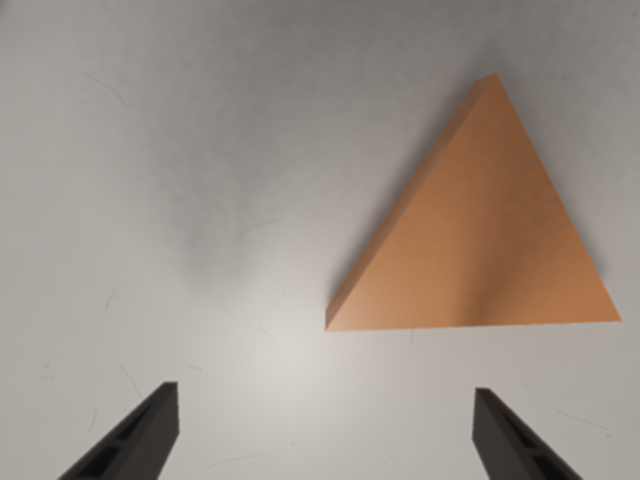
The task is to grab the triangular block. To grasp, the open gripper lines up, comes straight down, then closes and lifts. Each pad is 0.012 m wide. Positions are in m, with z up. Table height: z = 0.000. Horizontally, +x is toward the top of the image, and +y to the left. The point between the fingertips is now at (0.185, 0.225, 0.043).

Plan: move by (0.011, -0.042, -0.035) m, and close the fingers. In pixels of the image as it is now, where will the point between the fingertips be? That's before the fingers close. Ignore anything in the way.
(483, 308)

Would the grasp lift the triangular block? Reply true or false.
false
